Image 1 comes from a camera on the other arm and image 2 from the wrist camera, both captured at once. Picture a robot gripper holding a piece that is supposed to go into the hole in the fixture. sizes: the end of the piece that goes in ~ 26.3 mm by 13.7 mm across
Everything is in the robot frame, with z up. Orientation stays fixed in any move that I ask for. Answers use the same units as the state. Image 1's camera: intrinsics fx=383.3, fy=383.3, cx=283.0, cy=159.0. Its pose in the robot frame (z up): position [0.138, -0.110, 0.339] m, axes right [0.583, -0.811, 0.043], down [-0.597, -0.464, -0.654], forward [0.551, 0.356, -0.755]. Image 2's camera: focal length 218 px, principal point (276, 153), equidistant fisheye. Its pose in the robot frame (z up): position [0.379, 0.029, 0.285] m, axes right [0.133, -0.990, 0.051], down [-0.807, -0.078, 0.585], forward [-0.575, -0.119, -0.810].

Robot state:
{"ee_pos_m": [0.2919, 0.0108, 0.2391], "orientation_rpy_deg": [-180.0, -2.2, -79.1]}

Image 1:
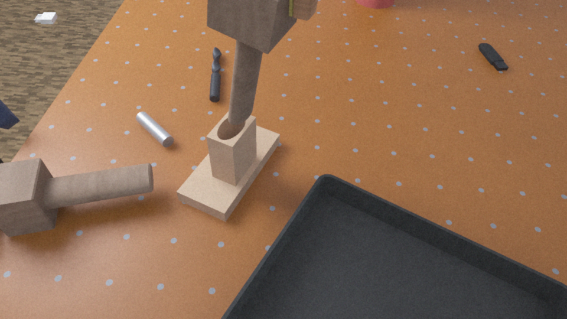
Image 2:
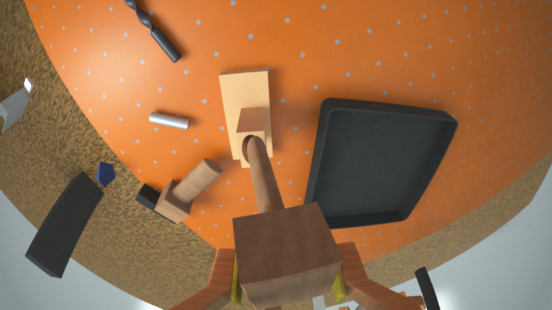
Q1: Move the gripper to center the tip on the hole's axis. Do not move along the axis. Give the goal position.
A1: [0.2852, 0.0138, 0.2391]
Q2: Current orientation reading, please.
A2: [-180.0, -2.2, -79.1]
